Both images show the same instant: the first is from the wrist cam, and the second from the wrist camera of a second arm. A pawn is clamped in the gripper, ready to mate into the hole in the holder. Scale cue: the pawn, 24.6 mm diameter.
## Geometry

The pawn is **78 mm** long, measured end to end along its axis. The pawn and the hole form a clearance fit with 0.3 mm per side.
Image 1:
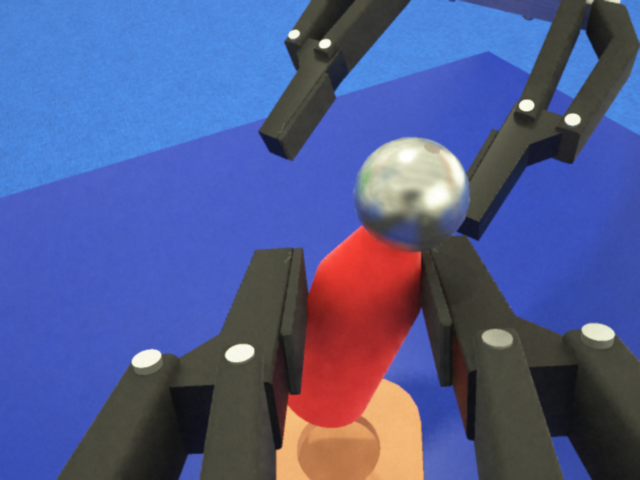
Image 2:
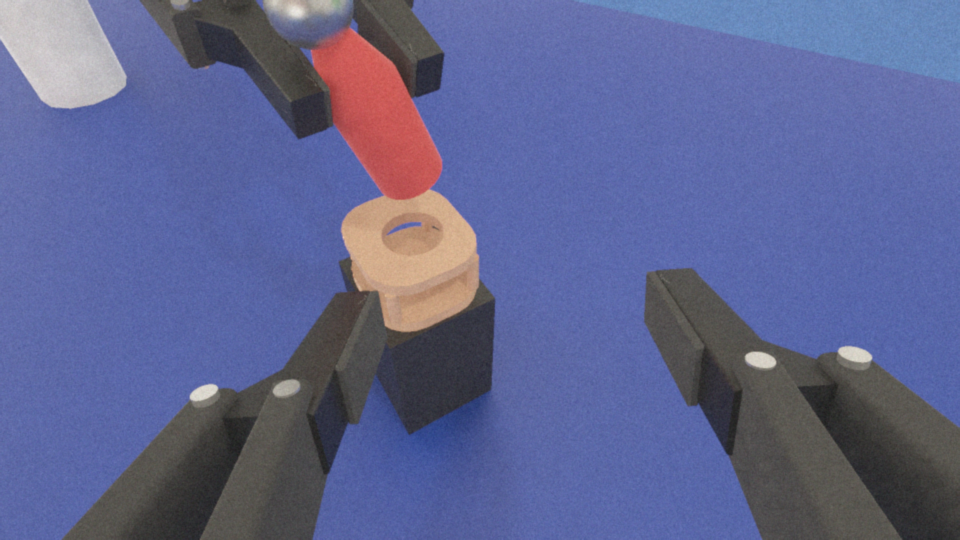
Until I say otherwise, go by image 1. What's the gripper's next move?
Swing the pawn's top 19 degrees to the left and 3 degrees away from the viewer, pivoting on its bottom. Shift the pawn 1 mm to the right and 1 mm toward the viewer. Then slide it straight in.
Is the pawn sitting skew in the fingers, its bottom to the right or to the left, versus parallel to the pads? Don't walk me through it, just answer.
left
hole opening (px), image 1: x=338, y=447
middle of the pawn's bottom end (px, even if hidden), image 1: x=324, y=386
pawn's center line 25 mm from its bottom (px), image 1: x=350, y=329
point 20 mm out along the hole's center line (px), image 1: x=332, y=410
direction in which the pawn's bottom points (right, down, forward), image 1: [-0.25, 0.72, 0.65]
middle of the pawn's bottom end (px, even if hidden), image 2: x=410, y=173
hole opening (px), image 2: x=412, y=233
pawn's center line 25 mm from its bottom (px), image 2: x=380, y=122
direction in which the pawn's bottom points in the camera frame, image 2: [0.28, 0.49, 0.83]
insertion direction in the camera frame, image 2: [0.00, 0.67, 0.75]
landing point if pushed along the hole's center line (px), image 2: x=417, y=233
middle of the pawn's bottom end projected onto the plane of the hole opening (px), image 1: x=333, y=443
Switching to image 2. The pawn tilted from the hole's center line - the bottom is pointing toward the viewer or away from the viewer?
away
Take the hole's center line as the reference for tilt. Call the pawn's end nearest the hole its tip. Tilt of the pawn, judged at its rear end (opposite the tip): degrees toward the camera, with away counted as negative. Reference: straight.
9°
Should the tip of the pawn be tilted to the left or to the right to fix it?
The tip should be tilted to the left.
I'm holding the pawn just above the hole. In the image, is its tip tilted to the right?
Yes
